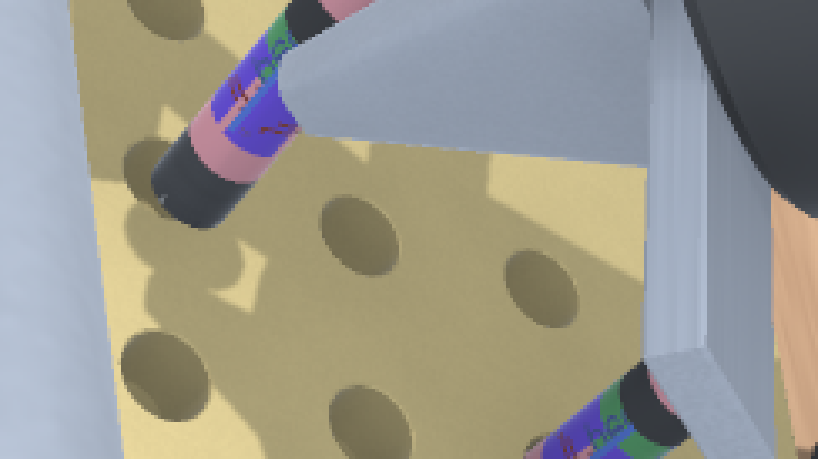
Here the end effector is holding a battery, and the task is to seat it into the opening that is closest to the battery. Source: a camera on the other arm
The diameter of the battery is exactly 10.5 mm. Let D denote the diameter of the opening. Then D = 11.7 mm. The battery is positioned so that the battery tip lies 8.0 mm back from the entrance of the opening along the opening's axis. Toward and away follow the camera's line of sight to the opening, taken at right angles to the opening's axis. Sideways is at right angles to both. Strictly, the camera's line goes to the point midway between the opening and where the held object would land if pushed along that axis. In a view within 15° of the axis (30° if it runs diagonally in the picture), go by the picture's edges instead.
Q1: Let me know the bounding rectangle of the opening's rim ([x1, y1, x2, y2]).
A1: [125, 137, 207, 218]

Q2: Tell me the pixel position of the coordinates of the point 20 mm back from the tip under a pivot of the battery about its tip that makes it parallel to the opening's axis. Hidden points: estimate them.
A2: [268, 105]

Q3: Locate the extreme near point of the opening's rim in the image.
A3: [143, 203]

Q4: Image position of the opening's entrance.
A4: [166, 177]

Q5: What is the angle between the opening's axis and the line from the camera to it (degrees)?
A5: 43

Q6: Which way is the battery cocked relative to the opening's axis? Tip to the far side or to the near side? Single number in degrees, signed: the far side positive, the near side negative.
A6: -6

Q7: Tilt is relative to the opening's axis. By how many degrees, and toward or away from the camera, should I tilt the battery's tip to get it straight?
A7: 6 degrees, away from the camera.

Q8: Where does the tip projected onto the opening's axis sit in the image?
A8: [196, 143]

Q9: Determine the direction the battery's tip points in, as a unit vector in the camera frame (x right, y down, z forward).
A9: [-0.51, 0.64, 0.57]

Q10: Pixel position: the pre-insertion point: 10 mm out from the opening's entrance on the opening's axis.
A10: [204, 135]

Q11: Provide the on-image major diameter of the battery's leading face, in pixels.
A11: 84

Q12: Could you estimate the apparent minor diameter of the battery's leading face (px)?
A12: 55

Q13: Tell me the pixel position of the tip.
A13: [187, 194]

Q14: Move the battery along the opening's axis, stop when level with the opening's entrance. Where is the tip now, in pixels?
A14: [157, 228]

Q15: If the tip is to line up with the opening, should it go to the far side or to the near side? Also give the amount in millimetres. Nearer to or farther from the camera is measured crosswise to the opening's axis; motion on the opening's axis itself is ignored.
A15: 7.3 mm to the far side

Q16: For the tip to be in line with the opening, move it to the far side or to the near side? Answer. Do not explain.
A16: far side
